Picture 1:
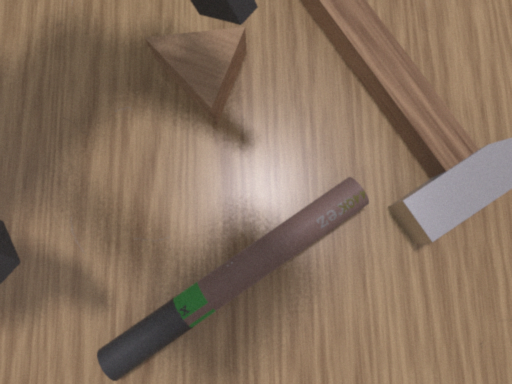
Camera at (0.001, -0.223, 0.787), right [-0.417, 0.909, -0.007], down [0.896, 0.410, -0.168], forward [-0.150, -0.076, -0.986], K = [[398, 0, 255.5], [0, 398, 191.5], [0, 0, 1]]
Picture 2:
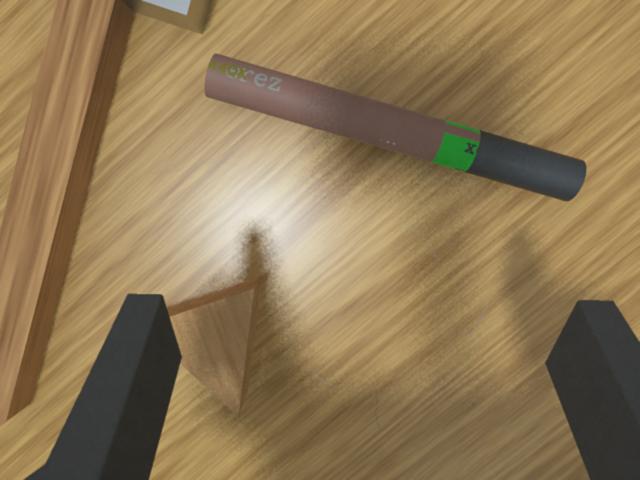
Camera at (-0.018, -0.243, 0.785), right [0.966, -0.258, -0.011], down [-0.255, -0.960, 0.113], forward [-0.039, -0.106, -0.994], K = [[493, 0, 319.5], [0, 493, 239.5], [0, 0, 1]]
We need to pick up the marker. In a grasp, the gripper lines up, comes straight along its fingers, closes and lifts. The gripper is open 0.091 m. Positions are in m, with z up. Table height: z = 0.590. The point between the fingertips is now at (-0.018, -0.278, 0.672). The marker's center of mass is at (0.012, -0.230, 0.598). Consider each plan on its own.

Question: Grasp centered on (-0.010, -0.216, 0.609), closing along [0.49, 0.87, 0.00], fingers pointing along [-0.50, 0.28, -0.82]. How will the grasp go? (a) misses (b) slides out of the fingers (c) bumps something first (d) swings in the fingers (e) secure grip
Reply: b

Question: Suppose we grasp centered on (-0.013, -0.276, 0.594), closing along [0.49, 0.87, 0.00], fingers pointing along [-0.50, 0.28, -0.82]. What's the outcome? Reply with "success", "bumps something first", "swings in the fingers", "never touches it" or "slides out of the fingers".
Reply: bumps something first

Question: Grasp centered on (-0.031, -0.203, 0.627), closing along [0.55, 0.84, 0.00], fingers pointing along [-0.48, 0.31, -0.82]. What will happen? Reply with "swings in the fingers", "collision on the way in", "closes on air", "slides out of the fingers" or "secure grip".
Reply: closes on air

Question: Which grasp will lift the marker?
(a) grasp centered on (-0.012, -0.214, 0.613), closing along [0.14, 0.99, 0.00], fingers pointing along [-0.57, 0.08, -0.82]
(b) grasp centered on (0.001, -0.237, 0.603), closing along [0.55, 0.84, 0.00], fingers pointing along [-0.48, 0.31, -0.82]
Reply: (b)

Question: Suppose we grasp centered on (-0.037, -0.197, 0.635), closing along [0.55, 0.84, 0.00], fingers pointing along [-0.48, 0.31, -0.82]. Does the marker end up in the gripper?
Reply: No

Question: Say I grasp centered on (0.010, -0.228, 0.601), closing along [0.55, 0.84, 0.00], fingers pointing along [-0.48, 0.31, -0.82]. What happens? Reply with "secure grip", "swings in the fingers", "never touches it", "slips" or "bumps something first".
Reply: secure grip

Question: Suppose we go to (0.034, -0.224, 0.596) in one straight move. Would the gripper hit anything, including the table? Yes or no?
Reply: Yes

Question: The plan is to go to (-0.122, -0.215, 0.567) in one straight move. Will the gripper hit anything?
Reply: Yes

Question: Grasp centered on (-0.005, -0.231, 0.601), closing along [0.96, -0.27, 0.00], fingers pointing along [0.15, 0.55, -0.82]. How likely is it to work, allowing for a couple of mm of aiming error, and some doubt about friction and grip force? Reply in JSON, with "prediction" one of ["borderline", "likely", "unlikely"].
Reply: {"prediction": "unlikely"}

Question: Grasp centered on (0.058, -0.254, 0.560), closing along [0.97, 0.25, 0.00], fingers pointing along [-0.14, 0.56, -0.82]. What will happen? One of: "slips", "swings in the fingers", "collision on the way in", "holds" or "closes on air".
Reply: collision on the way in
